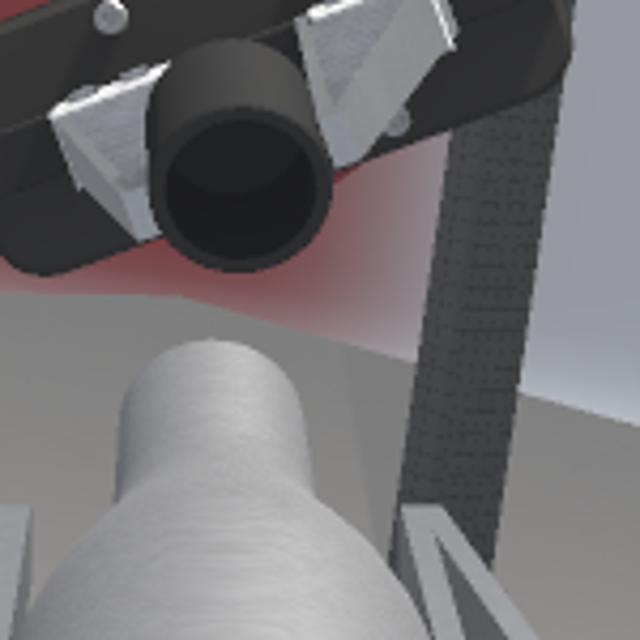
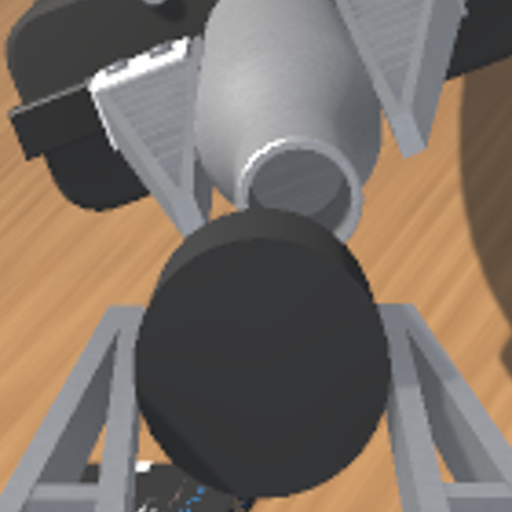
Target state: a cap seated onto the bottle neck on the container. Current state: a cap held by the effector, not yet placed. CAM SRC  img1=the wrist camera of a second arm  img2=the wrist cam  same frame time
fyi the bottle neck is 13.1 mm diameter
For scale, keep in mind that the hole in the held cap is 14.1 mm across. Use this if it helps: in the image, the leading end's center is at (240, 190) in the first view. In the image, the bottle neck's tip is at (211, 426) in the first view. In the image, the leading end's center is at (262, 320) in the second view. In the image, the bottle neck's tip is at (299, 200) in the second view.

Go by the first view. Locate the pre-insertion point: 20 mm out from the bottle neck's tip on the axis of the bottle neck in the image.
(206, 326)
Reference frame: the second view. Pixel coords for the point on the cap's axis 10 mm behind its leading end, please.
(262, 345)
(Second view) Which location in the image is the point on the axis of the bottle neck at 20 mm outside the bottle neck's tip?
(307, 251)
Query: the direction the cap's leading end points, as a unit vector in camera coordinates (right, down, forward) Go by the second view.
[0.03, 0.04, 1.00]
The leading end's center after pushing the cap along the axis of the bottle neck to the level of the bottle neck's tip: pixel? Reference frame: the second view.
(255, 183)
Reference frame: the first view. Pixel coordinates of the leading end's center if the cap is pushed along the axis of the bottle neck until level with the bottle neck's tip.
(261, 382)
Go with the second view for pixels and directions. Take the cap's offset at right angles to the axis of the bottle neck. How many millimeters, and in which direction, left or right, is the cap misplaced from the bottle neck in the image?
5 mm, left
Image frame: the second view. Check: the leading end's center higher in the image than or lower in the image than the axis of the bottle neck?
Higher
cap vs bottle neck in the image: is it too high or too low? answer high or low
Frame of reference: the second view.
high
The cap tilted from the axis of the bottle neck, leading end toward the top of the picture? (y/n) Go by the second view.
No
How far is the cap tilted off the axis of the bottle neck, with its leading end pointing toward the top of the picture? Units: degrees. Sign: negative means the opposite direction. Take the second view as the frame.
-7.0
